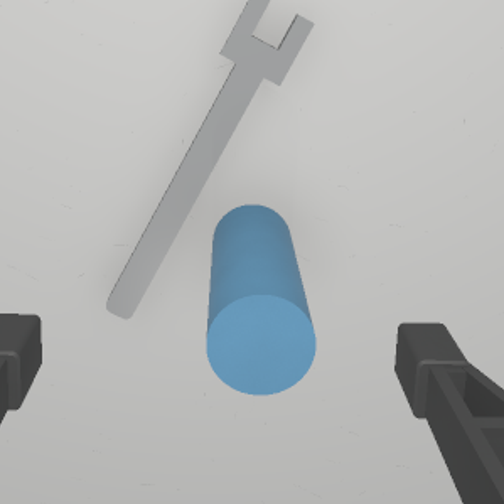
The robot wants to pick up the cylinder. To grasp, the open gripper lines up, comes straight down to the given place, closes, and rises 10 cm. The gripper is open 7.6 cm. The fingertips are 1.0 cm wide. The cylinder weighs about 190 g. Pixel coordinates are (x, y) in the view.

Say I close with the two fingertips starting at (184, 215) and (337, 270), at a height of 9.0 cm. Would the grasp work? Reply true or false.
false
